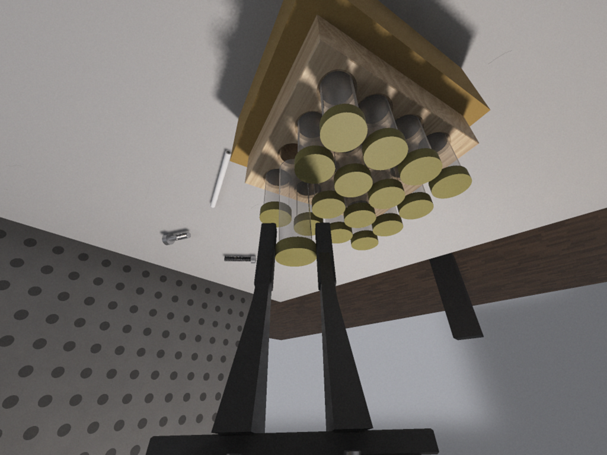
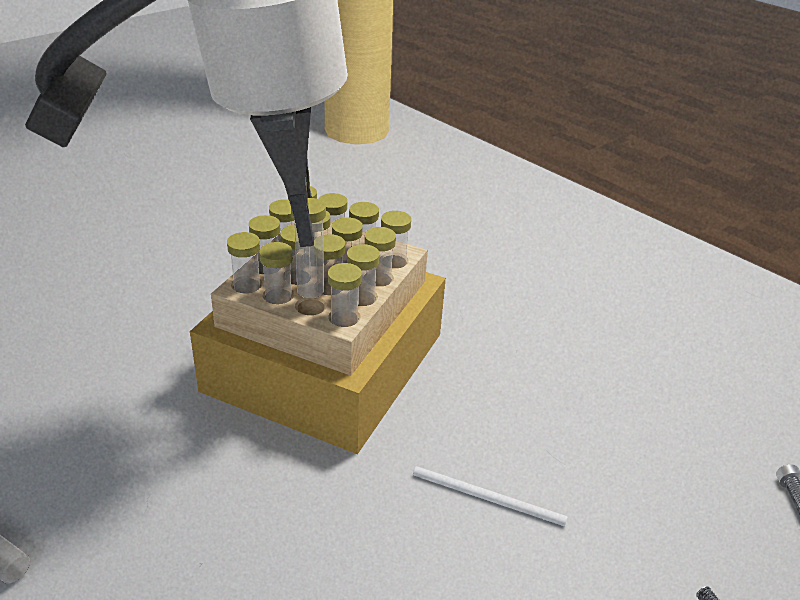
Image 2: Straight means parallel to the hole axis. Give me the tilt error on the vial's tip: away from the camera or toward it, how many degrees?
Toward the camera, 2°
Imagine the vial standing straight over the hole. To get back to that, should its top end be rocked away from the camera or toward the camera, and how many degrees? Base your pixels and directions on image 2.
Toward the camera, 2 degrees.
